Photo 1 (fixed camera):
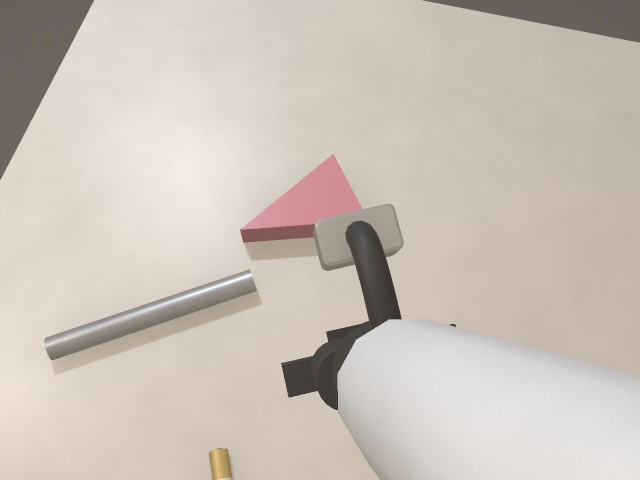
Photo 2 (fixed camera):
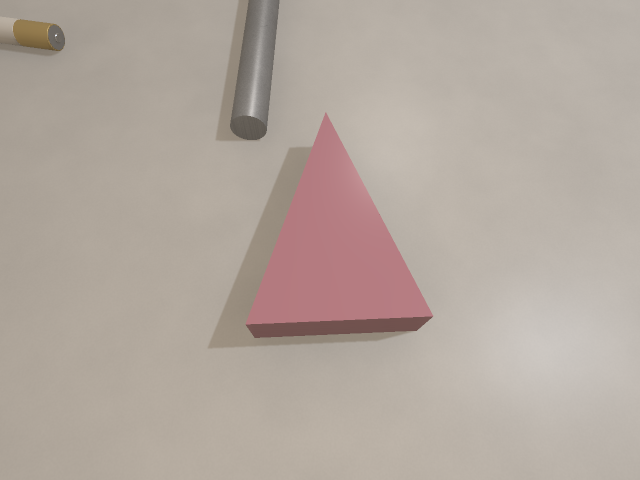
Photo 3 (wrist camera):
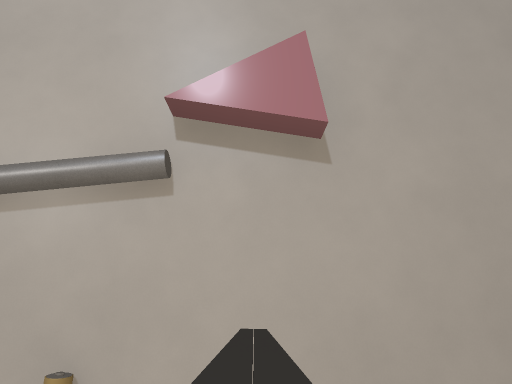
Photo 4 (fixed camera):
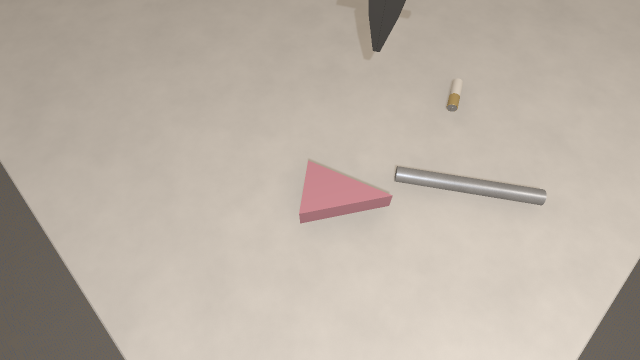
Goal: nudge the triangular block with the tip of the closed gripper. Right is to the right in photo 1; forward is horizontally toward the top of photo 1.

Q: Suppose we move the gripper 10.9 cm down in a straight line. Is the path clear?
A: No
